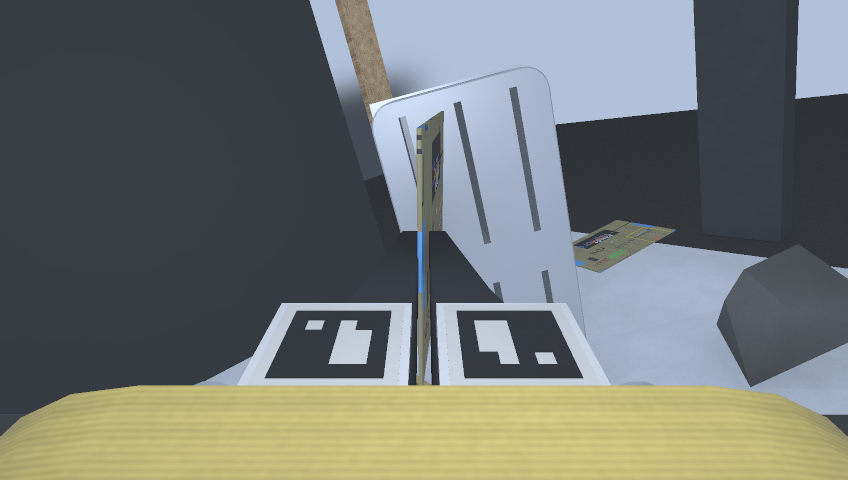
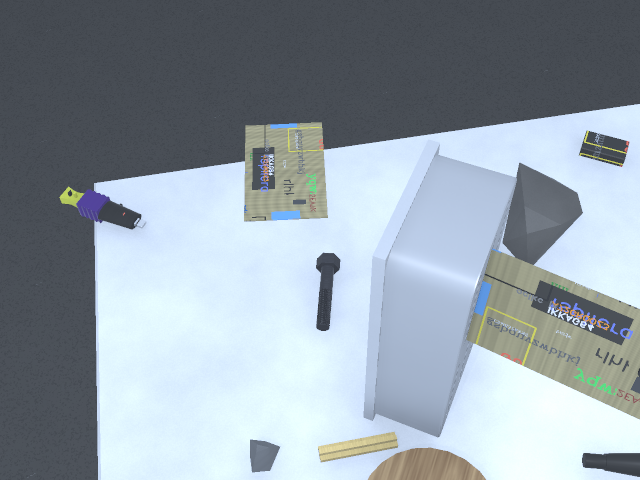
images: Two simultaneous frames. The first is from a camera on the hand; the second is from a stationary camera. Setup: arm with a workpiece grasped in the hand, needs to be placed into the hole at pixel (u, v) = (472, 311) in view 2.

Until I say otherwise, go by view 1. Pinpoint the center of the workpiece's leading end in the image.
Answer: (441, 184)
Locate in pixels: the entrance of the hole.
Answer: (421, 190)
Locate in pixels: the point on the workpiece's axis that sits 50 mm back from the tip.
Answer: (432, 221)
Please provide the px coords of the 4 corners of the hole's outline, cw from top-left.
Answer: (398, 117), (405, 115), (441, 255), (434, 257)
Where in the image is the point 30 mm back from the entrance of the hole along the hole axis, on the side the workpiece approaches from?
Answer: (424, 210)
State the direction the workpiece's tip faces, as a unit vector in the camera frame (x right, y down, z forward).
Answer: [0.09, -0.32, 0.94]
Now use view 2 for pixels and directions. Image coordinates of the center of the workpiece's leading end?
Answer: (478, 296)
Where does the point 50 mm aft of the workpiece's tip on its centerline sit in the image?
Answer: (592, 345)
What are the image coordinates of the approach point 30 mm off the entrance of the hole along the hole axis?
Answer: (542, 335)
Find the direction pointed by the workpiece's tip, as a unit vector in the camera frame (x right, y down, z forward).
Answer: [-0.85, -0.38, 0.35]
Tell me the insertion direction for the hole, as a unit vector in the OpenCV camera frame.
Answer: [-0.92, -0.31, 0.26]
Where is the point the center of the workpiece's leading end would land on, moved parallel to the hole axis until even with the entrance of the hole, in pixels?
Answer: (478, 296)
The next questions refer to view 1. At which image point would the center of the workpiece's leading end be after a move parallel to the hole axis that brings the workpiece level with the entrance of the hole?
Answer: (441, 184)
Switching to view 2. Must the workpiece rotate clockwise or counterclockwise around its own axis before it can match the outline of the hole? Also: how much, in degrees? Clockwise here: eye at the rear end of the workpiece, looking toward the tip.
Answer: Counterclockwise, 14°
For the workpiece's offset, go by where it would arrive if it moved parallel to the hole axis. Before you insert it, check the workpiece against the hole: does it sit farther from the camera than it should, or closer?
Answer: Farther
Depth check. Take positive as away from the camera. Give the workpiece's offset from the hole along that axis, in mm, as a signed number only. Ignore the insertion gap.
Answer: +4.4
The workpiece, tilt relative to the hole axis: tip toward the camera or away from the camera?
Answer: Away
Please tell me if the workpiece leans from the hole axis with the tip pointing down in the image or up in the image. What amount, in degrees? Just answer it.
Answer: Up, 5°
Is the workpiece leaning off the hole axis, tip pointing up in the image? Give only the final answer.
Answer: Yes
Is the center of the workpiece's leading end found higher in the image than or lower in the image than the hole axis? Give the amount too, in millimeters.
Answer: Higher, 7.0 mm
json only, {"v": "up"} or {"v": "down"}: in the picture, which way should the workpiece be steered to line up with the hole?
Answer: {"v": "down"}
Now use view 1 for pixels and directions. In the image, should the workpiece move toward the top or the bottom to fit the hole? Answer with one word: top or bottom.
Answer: bottom
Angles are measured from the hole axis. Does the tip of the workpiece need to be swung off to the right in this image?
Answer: No.
